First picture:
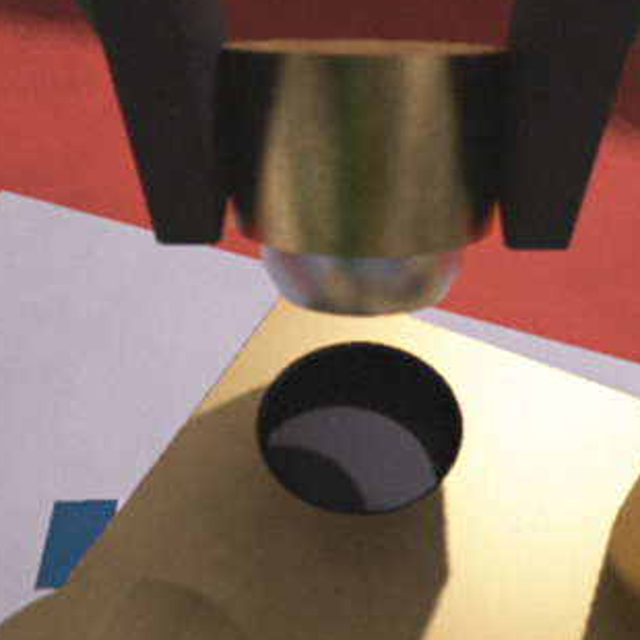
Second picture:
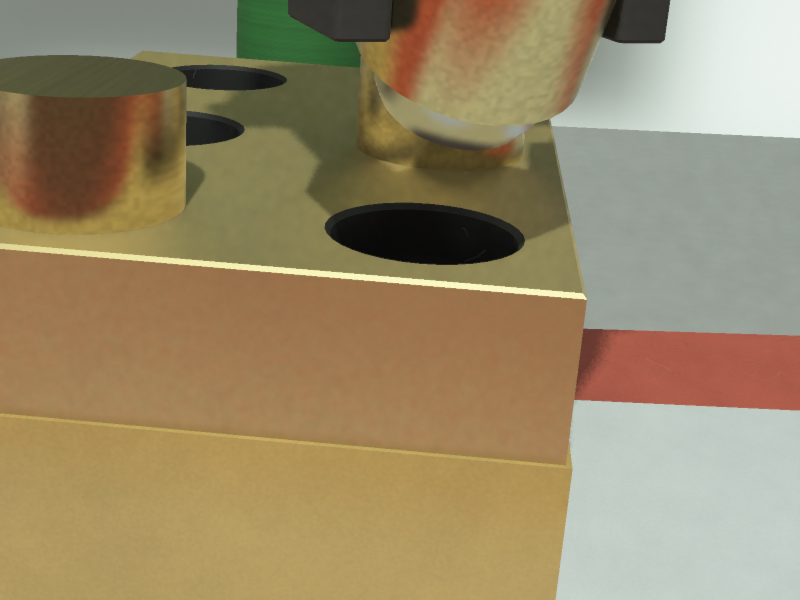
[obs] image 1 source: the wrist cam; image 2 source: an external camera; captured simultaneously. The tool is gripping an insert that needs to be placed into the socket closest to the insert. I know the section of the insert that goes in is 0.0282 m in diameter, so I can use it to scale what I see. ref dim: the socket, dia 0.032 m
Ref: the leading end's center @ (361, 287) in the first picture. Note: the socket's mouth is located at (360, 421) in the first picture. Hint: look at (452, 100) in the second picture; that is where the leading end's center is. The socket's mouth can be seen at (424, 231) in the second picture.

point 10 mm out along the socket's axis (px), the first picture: (360, 384)
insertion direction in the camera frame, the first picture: [-0.01, 0.60, 0.80]
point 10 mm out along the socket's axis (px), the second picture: (429, 174)
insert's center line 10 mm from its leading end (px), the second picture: (469, 48)
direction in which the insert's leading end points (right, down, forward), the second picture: [-0.22, 0.67, 0.71]
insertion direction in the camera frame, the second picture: [-0.07, 0.93, 0.35]
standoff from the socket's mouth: 24 mm
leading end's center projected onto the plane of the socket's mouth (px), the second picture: (441, 244)
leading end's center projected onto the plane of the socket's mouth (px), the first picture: (360, 386)
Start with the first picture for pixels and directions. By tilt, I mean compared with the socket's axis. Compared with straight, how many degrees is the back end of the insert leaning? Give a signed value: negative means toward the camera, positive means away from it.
+27°
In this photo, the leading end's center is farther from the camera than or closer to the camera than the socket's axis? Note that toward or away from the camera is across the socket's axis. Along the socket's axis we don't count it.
farther
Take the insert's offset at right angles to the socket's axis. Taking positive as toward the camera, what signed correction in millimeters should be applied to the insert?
+7 mm
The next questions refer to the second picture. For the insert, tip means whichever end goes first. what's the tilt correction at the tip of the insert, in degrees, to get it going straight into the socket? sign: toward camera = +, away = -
+25°
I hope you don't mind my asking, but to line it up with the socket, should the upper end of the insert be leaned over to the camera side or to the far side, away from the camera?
Far side
